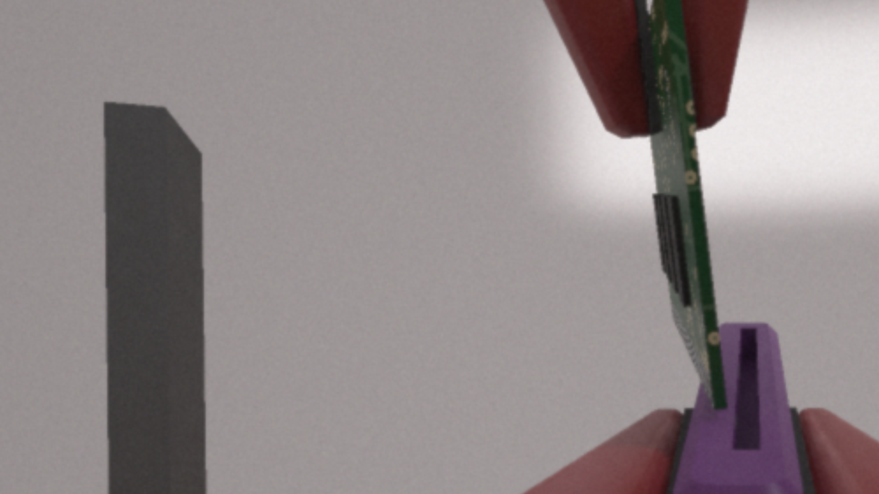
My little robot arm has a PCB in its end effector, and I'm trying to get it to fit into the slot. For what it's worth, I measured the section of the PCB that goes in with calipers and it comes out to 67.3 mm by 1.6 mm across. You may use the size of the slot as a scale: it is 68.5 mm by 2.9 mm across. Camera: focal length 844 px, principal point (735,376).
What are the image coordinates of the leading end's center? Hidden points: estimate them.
(693,353)

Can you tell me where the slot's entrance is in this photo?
(747,371)

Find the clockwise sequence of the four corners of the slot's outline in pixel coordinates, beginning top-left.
(740,327), (756,327), (760,450), (731,450)

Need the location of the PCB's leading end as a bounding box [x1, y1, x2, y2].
[673, 319, 726, 408]

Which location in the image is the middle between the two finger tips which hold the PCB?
(666,133)

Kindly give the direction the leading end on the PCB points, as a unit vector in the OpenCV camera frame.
[0.11, 0.97, 0.23]

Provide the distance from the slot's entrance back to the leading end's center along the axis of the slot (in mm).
1 mm

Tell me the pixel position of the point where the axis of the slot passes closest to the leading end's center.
(747,366)

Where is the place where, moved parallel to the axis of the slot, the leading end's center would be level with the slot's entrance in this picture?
(693,357)

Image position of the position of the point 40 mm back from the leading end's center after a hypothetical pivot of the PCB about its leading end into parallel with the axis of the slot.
(688,71)

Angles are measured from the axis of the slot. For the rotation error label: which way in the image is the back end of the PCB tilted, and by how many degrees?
Left, 6°

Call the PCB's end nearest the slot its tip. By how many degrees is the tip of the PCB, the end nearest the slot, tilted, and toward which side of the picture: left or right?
6° to the right

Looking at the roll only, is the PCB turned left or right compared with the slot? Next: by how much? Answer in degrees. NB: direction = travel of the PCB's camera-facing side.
Right, 9 degrees

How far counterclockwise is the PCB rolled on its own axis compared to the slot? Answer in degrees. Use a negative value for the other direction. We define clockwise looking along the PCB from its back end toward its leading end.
+9

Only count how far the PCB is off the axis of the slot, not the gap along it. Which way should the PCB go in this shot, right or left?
It should go right.

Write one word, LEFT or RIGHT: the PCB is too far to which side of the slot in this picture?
LEFT

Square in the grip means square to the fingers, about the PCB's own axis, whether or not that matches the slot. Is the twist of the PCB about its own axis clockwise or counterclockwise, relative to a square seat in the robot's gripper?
Clockwise

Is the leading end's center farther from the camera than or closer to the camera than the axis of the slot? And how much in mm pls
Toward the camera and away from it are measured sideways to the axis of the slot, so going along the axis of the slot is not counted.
Farther, 9 mm

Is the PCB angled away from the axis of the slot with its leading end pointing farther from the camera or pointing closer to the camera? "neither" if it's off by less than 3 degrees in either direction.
neither
